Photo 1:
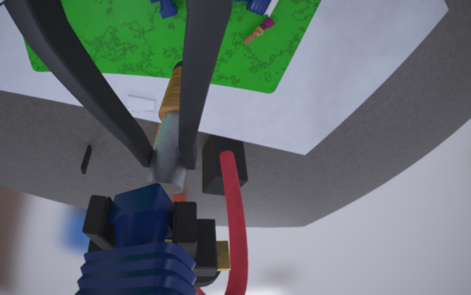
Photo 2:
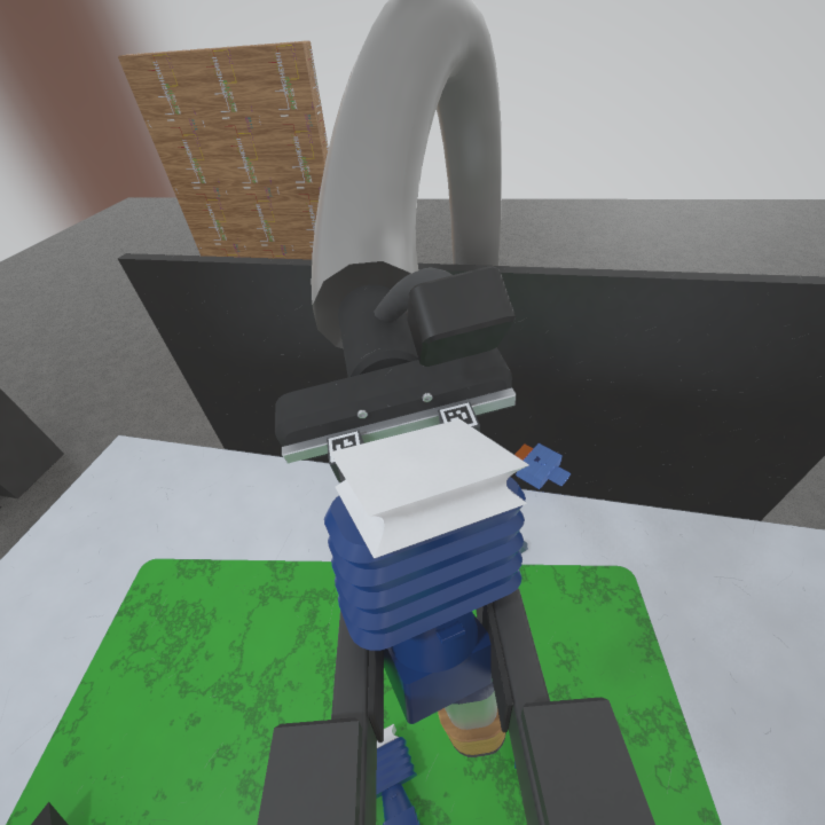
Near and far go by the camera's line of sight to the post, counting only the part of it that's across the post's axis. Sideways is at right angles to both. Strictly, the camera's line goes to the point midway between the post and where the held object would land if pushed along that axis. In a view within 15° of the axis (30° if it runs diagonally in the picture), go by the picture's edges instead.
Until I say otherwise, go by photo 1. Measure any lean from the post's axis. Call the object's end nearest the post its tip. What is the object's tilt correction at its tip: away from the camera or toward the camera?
The tip needs 23° toward the camera.
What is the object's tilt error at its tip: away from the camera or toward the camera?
The tip is off by 23° away from the camera.
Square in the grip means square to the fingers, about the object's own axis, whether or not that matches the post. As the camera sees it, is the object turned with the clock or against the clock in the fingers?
against
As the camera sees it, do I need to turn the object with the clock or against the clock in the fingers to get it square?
with
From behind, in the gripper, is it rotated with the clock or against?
against
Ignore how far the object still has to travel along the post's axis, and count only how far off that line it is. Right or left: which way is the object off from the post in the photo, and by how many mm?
Left, 7.9 mm
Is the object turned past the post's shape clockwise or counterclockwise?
counterclockwise
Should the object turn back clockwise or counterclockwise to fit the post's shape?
clockwise
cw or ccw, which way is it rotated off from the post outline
ccw
